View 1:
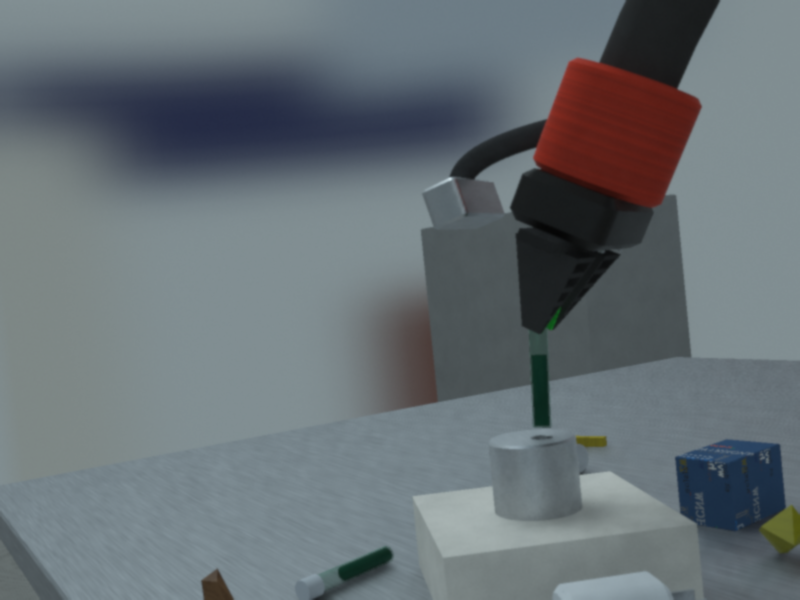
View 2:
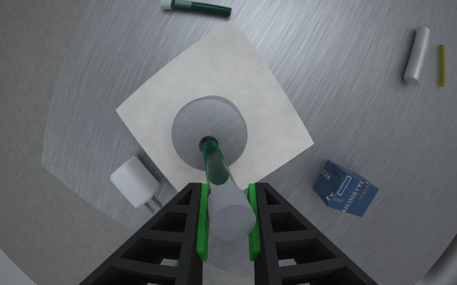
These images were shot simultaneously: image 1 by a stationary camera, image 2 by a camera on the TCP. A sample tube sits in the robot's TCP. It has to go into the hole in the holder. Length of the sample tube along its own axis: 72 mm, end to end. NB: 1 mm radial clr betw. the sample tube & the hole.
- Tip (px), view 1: (542, 427)
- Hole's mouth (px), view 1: (542, 437)
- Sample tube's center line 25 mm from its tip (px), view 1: (540, 382)
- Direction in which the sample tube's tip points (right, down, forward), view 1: [0.02, 0.99, -0.12]
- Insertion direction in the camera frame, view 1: [0.10, 0.99, 0.02]
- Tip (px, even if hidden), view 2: (210, 148)
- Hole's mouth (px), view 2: (208, 146)
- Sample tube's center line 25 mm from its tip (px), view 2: (214, 162)
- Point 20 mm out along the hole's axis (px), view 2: (205, 156)
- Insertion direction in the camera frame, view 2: [0.00, -0.26, 0.97]
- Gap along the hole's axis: 4.8 mm
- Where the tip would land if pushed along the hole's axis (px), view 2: (211, 146)
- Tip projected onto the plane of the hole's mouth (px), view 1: (543, 436)

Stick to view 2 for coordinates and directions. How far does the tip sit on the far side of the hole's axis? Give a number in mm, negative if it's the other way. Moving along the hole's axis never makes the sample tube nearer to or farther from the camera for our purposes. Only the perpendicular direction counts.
-0.6

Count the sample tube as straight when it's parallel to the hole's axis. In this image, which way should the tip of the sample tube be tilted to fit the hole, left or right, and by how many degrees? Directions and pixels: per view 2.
Right, 9 degrees

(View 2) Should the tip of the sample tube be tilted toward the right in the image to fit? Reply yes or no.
yes

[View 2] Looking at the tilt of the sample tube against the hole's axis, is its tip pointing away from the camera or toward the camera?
Away

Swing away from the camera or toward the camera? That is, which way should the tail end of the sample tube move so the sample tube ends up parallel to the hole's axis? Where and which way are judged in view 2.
Away
